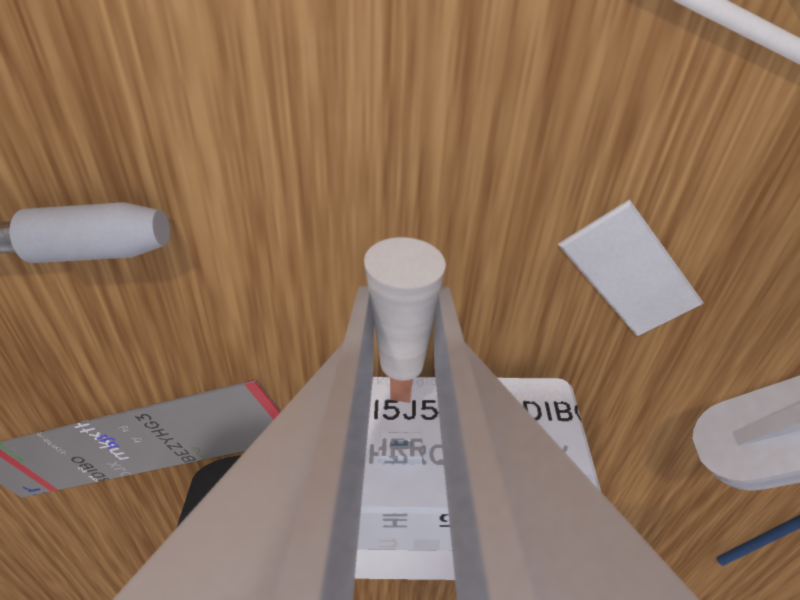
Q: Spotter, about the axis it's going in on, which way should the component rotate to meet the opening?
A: Counterclockwise

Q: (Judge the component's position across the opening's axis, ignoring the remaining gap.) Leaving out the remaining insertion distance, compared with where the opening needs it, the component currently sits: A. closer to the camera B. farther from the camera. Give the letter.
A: B

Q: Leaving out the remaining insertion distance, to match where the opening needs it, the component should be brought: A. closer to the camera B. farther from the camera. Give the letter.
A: A

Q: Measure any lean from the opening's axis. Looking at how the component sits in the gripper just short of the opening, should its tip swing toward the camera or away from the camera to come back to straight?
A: Its tip should swing 8.5° toward the camera.

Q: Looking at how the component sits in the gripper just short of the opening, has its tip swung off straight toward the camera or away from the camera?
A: Its tip has swung 8.5° away from the camera.

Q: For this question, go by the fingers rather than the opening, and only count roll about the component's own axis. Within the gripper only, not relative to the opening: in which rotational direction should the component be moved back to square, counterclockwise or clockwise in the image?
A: Counterclockwise

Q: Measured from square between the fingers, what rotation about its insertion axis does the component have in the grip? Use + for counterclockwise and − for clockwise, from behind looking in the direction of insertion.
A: -11.2°

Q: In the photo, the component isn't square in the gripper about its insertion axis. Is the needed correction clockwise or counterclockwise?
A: Counterclockwise
